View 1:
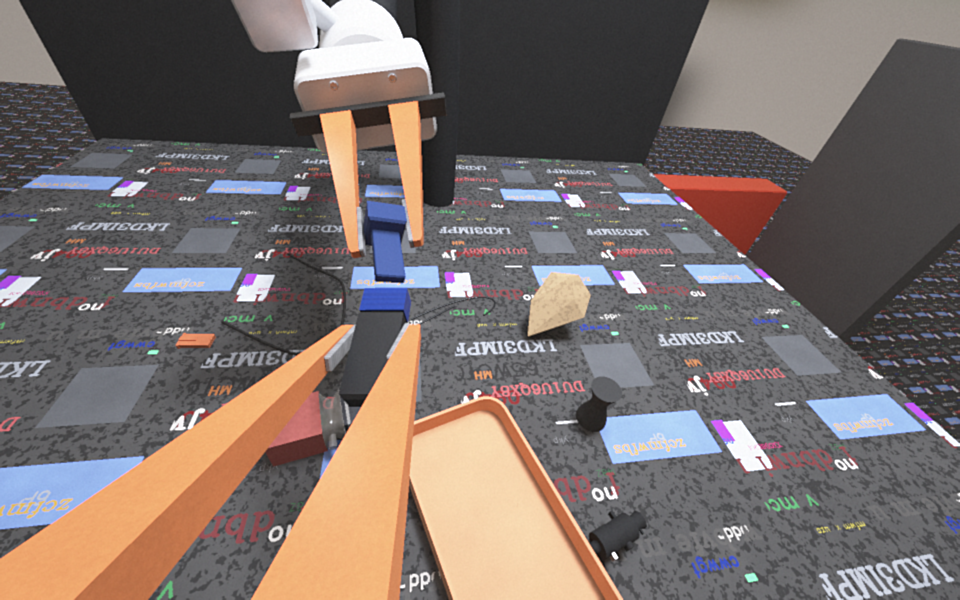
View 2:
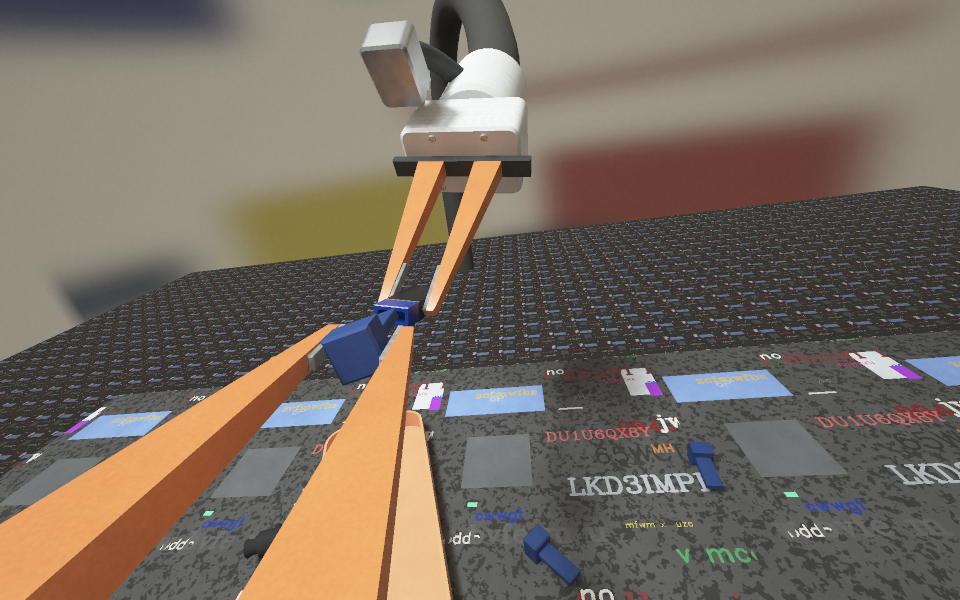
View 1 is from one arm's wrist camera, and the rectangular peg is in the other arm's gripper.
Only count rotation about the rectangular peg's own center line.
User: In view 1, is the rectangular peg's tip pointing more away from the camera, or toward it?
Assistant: Toward
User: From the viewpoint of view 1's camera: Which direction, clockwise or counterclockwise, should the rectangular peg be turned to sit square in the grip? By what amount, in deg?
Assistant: 22° counterclockwise
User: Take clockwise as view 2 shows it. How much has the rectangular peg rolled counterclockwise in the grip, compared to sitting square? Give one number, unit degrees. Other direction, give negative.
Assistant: 22
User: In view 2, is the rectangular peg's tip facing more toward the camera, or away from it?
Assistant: Away
